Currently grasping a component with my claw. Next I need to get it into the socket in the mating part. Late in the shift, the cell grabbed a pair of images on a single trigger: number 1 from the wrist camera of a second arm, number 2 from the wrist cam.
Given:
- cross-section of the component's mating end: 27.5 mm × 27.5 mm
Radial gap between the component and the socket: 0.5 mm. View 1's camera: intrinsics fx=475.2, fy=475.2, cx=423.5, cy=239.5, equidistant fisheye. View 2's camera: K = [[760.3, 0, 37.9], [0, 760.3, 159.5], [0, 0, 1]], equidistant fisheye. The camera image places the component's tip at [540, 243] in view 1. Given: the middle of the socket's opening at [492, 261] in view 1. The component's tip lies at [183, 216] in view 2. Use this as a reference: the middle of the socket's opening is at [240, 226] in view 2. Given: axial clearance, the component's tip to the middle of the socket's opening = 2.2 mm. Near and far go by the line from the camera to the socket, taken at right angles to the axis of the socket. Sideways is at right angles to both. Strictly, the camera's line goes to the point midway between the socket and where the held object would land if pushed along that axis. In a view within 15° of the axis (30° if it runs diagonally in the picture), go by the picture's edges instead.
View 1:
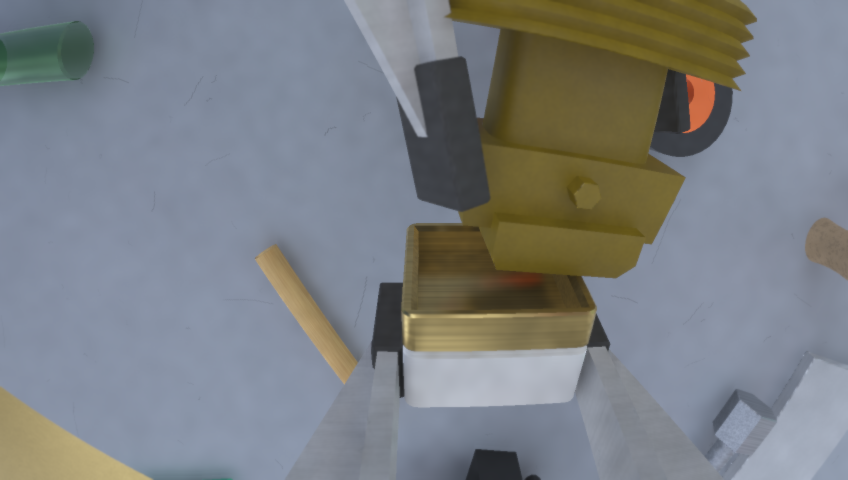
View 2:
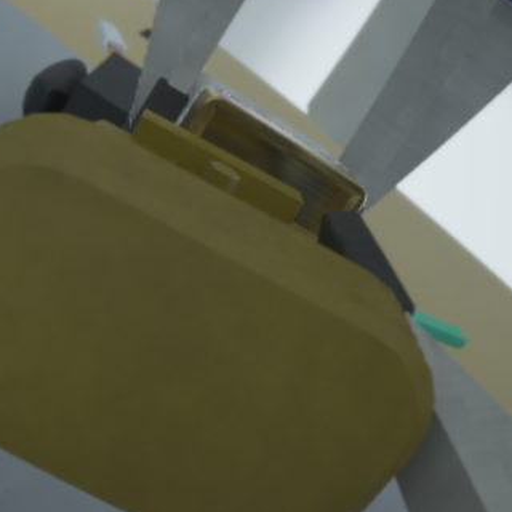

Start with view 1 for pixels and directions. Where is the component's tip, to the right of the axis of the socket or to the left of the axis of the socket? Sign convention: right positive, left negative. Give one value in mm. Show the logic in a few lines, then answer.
Tip at [540, 243], socket at [492, 261]
Gap along the axis ≈ 2.2 mm
Pushed straight in, it lands at [539, 253]
Its miss has a component of 46.1 px right
Scale that way ≈ 5.07 px/mm
Offset = 46.1 / 5.07 = 9.1 mm
Final answer: 9.1

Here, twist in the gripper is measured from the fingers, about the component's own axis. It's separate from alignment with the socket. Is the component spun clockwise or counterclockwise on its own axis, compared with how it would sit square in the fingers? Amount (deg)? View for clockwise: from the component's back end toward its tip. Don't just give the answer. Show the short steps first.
Across its tip, its midline runs from [483, 238] to [592, 248]
Square in the fingers, that would run from [495, 252] to [578, 236]
So it's rolled about 27° clockwise
Final answer: clockwise, 27°

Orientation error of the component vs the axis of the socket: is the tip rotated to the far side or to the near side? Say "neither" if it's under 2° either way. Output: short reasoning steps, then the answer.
If it were straight, the component would be seen about 62° from end-on
It's seen about 67° from end-on
Its back end leans 67 - 62 = 5° to the far side, so its tip points to the near side
Final answer: near side

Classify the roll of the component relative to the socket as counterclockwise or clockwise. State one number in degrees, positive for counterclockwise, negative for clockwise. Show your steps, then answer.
Across its tip, its midline runs from [483, 238] to [592, 248]
Matched to the socket, that would run from [482, 236] to [594, 250]
So it's rolled about 4° counterclockwise
Final answer: 4

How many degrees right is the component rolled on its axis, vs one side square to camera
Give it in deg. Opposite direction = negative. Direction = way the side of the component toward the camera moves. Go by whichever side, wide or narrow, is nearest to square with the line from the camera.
23

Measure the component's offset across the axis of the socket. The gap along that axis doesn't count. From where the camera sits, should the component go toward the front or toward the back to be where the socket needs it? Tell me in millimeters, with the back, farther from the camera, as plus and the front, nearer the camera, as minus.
-5.2 mm

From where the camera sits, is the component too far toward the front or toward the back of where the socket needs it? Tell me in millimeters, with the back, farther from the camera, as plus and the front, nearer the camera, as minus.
+5.2 mm

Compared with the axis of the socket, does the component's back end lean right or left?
right

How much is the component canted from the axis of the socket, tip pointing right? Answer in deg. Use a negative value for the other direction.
-7
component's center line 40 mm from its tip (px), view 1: [587, 40]
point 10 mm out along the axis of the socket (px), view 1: [495, 214]
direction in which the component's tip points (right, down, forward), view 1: [-0.14, 0.89, 0.44]
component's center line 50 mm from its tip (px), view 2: [155, 369]
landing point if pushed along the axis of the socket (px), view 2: [181, 212]
